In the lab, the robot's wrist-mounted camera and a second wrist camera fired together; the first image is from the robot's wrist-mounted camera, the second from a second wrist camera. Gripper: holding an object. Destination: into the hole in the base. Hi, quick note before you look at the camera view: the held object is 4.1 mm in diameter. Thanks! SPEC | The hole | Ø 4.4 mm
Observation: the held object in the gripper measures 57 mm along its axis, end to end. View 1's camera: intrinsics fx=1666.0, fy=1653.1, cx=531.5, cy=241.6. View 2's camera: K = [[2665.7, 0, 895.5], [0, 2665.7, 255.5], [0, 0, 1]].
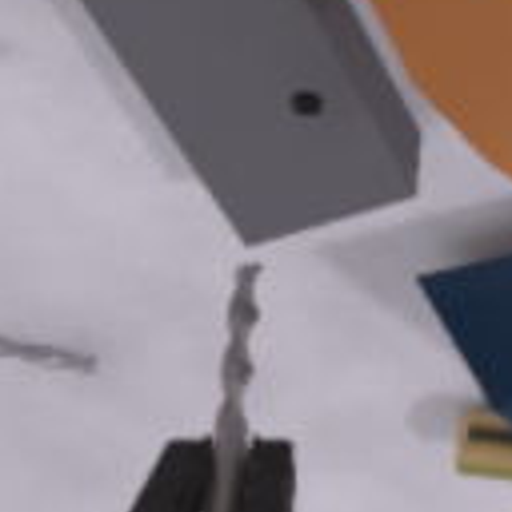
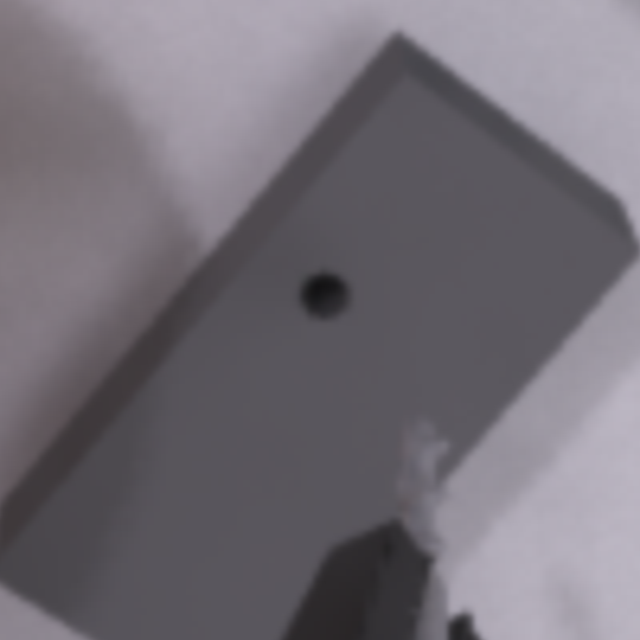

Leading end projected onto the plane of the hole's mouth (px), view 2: [404, 311]
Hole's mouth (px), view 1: [306, 103]
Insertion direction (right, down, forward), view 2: [-0.23, -0.33, 0.91]
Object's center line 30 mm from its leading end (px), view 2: [420, 586]
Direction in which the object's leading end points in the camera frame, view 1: [-0.07, -0.62, 0.78]
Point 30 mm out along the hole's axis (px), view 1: [281, 245]
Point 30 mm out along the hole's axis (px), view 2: [336, 425]
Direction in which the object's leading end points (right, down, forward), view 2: [-0.16, -0.30, 0.94]
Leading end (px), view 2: [424, 433]
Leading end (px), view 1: [248, 269]

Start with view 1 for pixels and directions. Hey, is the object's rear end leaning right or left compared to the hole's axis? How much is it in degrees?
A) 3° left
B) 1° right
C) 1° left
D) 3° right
D
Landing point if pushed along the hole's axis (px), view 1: [274, 134]
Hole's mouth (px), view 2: [325, 296]

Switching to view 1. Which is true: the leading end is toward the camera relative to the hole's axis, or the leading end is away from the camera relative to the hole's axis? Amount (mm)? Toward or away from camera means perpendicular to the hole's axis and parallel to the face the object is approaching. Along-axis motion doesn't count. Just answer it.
Away, 6.4 mm

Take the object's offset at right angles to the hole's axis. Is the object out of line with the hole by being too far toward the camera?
No
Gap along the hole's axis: 28.6 mm
